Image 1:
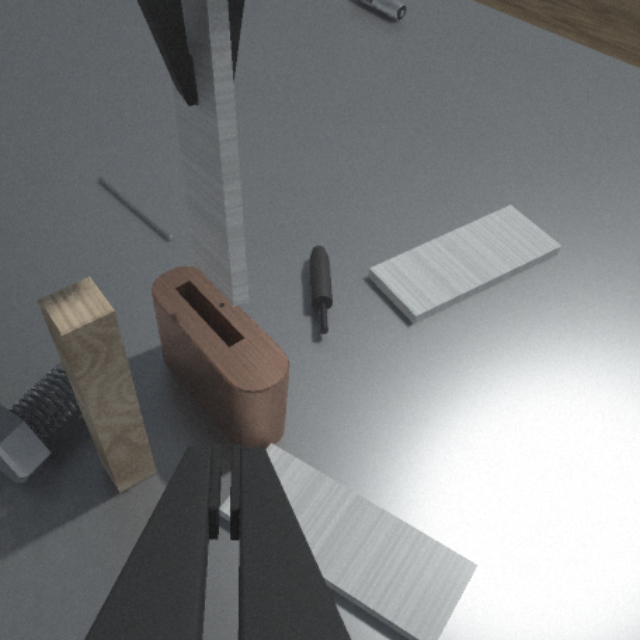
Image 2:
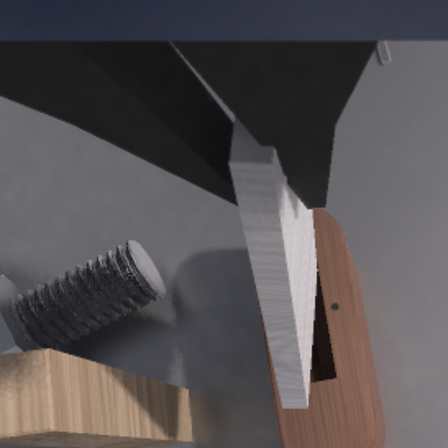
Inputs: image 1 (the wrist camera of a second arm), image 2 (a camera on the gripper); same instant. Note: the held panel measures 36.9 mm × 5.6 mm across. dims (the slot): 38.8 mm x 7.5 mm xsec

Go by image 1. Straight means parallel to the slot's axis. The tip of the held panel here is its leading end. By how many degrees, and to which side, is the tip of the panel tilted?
2.1° to the right
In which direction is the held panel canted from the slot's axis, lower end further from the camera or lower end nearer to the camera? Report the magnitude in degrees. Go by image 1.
Nearer, 17.7°
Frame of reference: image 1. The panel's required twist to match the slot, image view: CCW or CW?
CCW
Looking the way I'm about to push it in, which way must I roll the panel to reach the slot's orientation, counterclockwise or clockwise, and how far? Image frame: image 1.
Counterclockwise, 11.1°.
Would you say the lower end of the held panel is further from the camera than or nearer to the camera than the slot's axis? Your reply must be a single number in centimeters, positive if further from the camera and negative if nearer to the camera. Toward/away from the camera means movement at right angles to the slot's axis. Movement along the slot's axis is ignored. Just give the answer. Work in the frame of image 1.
-0.97
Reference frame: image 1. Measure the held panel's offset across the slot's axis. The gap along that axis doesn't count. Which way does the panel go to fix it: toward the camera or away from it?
Away from the camera, 9.7 mm.
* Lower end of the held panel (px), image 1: [220, 282]
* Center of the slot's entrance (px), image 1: [208, 312]
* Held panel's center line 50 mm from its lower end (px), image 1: [205, 136]
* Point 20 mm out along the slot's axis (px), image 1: [205, 276]
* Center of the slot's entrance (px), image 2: [311, 310]
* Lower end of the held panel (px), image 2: [300, 336]
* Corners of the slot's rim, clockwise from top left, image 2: [285, 245], [313, 240], [337, 378], [309, 383]
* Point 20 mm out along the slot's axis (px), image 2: [300, 296]
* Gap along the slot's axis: 2.60 cm
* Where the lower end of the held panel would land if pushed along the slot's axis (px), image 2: [315, 350]
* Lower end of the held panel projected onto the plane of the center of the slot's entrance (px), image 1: [223, 330]
